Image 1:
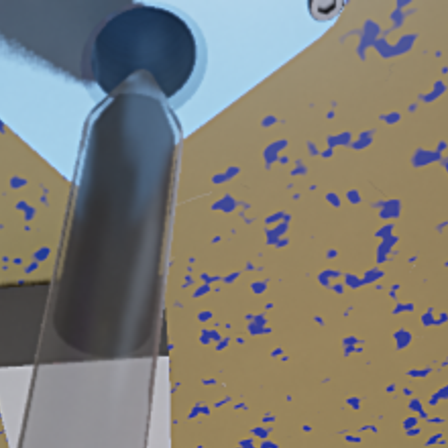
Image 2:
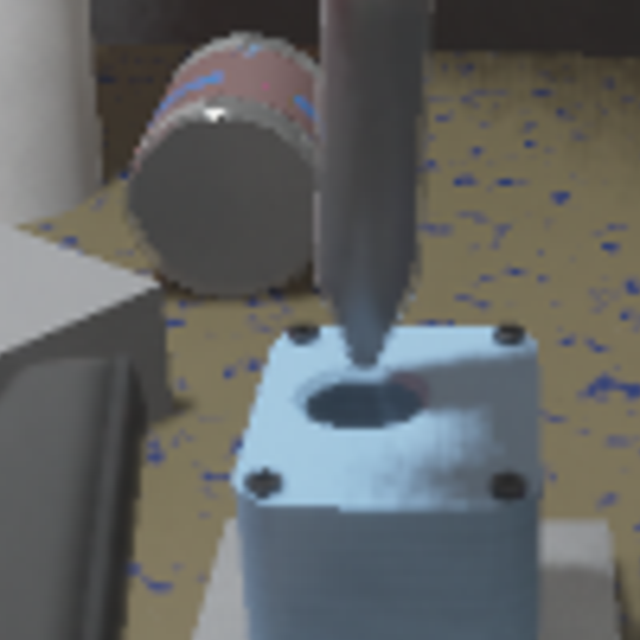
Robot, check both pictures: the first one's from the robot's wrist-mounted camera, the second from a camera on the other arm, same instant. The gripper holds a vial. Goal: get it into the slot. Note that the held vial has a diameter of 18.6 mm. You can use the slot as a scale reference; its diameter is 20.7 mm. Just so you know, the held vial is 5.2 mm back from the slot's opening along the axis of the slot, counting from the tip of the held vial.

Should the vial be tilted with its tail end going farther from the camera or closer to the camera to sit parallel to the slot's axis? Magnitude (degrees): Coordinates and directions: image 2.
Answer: 8 degrees closer

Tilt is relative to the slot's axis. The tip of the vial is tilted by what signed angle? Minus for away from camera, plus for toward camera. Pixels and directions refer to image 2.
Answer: +8°

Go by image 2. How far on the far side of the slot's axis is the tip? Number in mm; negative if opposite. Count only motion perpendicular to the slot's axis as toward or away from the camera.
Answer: 0.5
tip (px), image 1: [141, 80]
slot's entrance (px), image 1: [143, 64]
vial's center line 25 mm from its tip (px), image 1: [127, 168]
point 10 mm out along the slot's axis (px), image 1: [145, 94]
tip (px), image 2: [364, 367]
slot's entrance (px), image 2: [362, 396]
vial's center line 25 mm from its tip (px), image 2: [369, 228]
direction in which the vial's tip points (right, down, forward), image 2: [-0.05, 0.96, 0.29]
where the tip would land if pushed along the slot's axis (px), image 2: [365, 394]
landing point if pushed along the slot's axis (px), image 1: [140, 64]

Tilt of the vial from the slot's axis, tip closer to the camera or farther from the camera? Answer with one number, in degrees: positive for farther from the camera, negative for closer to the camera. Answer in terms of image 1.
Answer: -2
